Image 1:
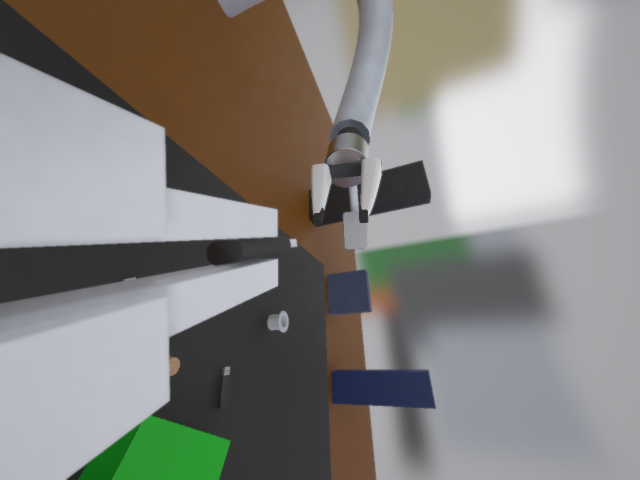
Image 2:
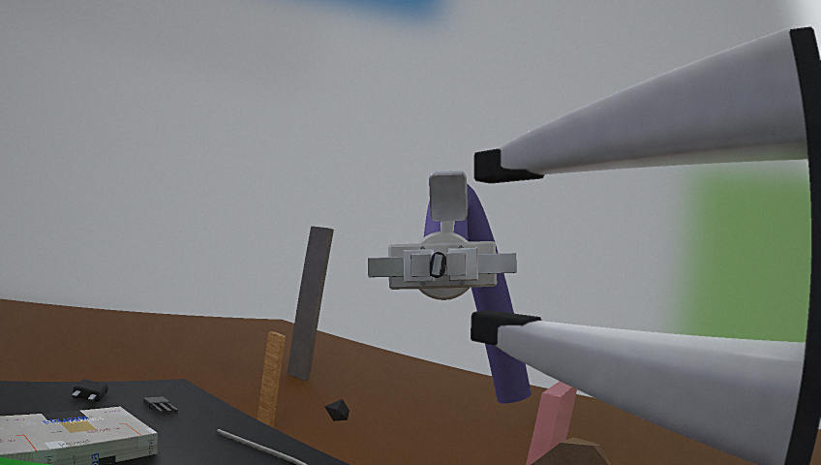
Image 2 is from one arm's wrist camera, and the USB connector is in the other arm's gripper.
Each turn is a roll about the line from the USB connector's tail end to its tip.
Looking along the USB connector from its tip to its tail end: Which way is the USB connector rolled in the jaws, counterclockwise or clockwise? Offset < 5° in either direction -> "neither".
Clockwise
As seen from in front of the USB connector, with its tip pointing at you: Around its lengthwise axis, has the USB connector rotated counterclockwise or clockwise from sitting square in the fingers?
Clockwise
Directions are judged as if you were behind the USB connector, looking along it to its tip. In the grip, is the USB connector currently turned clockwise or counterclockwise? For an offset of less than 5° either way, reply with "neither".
Counterclockwise
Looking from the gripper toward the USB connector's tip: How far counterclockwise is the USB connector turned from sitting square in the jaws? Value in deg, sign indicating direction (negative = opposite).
+11
